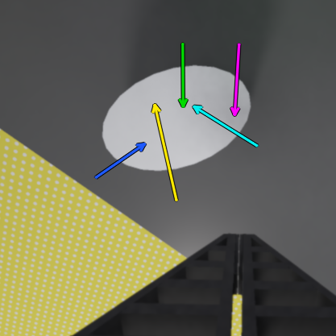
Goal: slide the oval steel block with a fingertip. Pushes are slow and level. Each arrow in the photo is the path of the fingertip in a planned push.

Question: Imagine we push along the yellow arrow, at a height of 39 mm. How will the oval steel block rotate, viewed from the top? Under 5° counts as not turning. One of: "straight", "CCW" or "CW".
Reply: CW
